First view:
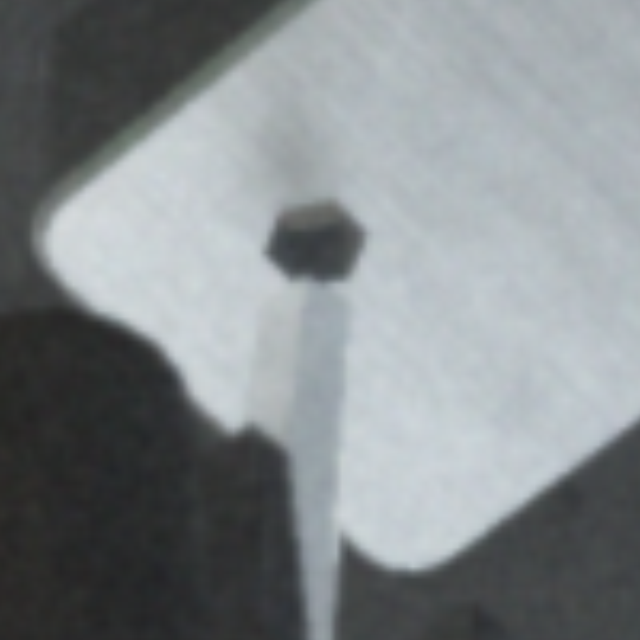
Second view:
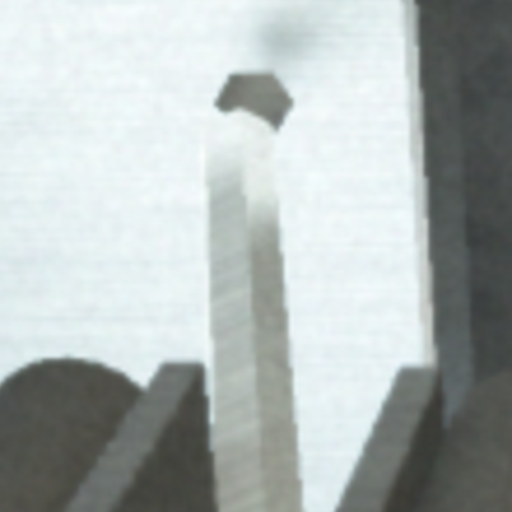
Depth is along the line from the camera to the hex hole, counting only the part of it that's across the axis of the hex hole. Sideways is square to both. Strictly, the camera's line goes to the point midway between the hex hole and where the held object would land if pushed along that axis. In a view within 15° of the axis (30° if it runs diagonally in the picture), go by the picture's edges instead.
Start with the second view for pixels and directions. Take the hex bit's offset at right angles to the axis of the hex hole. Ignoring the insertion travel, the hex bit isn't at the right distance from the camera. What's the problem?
It's too close to the camera.

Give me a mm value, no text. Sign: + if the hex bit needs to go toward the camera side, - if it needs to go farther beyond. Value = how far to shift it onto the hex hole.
-1.1

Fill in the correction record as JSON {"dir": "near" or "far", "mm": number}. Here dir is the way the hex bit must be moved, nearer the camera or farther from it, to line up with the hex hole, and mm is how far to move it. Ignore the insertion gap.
{"dir": "far", "mm": 1.1}

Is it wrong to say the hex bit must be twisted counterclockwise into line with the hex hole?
Yes

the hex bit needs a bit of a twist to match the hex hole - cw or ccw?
cw

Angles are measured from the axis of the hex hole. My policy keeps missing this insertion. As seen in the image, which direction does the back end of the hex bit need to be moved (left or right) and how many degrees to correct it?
Left, 14 degrees

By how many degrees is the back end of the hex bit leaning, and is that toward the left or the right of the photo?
14°, toward the right.

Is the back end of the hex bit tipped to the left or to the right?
right
